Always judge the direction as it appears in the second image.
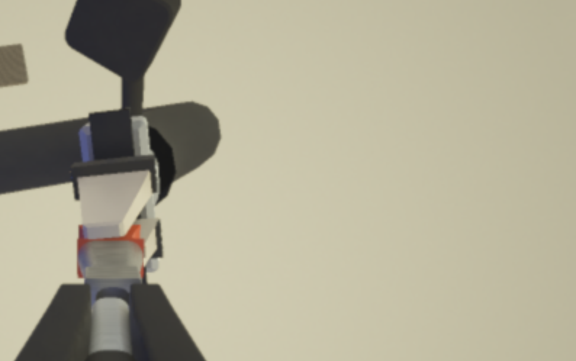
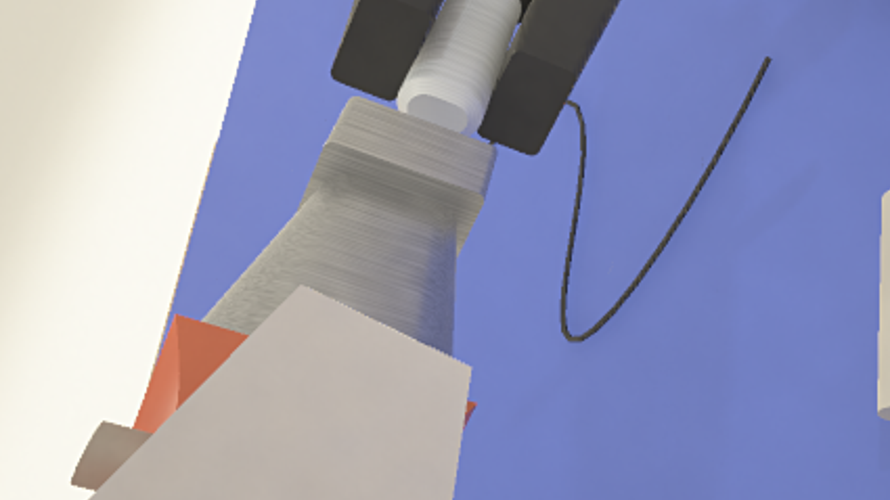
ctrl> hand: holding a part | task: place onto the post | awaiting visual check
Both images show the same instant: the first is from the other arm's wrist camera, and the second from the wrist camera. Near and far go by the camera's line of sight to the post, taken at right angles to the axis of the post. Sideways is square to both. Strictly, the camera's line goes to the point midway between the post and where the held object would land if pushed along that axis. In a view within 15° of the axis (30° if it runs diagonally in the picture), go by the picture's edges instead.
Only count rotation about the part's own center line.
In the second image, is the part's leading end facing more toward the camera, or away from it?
Away
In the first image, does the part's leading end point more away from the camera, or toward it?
Toward
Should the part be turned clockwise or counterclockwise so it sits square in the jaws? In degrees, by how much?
7° clockwise
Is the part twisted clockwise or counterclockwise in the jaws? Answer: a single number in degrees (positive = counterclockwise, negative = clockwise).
7
